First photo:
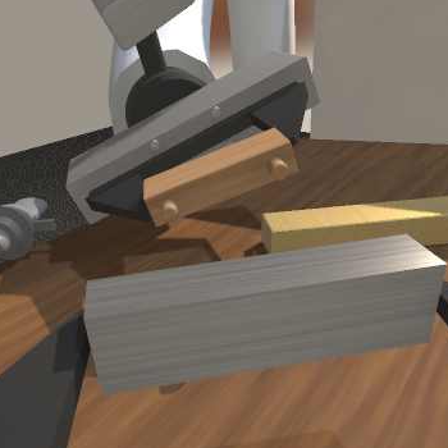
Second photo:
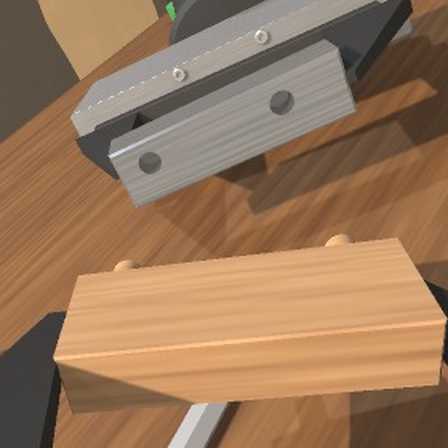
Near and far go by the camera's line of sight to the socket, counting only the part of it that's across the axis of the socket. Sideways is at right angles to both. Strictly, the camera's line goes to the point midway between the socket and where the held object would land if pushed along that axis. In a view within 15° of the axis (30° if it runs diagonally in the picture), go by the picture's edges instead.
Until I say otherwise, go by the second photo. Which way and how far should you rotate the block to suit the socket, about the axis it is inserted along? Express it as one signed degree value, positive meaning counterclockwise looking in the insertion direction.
+16°

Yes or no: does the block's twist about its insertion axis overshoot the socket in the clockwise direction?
Yes

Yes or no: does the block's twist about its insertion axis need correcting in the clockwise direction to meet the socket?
No

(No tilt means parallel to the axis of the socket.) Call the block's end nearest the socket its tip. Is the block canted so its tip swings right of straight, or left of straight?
Right

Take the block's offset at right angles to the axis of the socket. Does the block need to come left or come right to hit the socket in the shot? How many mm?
Right, 4 mm

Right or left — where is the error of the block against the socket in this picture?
Left

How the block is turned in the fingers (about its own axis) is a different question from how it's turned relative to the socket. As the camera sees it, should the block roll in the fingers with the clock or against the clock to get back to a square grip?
with the clock

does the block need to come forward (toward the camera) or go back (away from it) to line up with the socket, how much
forward, 4 mm
